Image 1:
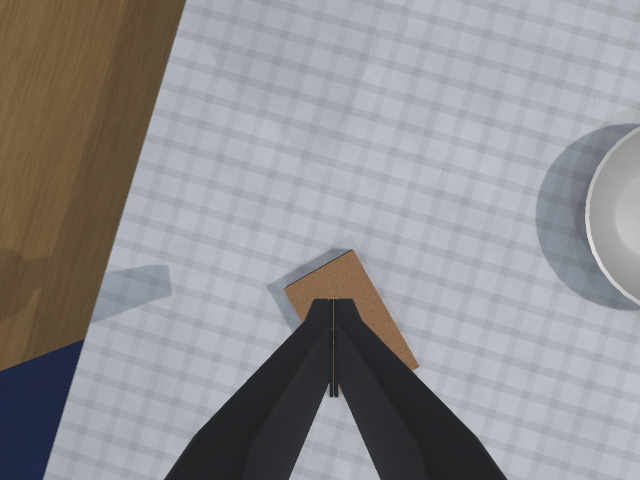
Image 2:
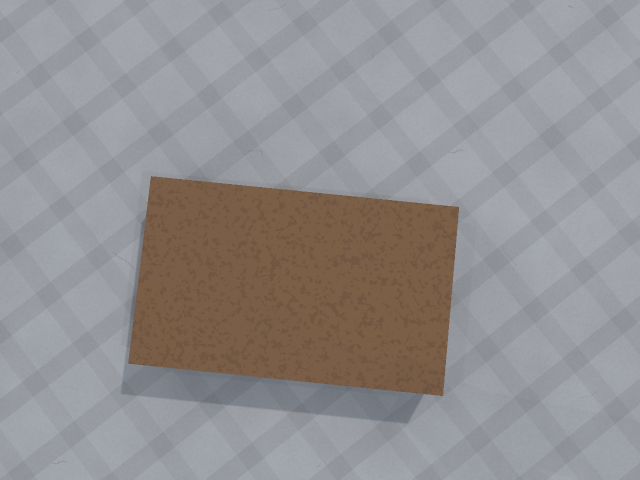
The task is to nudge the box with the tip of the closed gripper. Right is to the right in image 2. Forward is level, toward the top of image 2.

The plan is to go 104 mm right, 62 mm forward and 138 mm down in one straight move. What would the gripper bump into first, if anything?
Nothing
